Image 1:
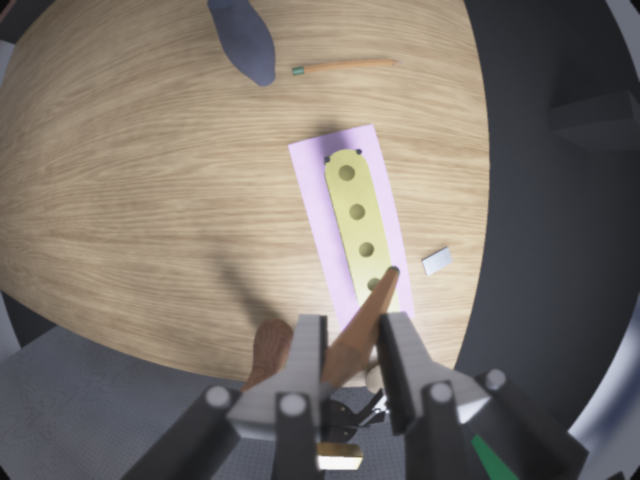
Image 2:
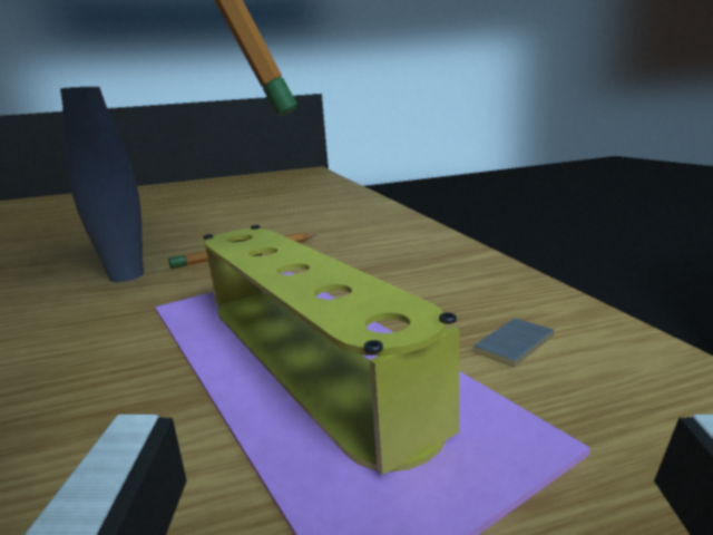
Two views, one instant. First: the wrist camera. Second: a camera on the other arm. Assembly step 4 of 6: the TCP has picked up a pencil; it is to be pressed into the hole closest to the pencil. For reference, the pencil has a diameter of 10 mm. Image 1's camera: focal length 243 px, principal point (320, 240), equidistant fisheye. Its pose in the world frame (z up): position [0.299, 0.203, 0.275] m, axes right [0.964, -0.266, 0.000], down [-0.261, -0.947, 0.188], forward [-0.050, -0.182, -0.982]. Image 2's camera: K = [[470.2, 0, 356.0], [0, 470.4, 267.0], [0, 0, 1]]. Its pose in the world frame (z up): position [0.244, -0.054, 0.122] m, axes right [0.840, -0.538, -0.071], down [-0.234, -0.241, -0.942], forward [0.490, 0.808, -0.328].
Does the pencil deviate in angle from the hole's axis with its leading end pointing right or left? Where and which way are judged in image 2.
Right
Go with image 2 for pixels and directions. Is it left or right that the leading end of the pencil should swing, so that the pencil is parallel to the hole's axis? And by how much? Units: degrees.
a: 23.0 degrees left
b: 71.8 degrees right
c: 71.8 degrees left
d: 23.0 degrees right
a
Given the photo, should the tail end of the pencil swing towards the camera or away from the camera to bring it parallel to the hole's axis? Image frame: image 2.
Towards
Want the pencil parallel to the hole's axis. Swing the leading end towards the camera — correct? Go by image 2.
No
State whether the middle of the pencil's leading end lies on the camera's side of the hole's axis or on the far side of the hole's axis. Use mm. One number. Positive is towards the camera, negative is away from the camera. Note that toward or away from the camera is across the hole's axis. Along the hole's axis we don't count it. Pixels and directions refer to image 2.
-1.3
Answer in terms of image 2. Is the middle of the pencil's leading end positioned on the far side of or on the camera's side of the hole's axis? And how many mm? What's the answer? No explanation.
Far side, 1.3 mm
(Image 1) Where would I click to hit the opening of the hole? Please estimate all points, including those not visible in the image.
(366, 249)
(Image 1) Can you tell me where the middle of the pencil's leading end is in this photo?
(393, 272)
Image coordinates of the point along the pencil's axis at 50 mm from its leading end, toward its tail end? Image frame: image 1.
(384, 289)
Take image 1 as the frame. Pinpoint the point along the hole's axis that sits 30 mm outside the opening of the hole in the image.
(373, 258)
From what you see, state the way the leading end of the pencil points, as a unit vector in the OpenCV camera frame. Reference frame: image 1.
[0.37, -0.04, 0.93]
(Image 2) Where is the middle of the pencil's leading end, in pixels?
(288, 111)
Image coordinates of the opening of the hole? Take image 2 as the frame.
(293, 269)
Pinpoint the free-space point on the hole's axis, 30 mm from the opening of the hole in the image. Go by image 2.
(285, 206)
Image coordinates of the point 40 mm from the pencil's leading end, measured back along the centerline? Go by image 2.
(238, 18)
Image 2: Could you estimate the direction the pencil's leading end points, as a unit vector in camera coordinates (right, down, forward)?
[0.46, 0.84, 0.28]
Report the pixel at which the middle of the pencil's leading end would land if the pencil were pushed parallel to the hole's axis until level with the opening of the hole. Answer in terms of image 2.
(305, 266)
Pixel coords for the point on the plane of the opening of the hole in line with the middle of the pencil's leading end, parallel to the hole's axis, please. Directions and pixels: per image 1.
(372, 249)
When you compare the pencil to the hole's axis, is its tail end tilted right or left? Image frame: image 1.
Left
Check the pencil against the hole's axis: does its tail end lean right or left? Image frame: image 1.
Left
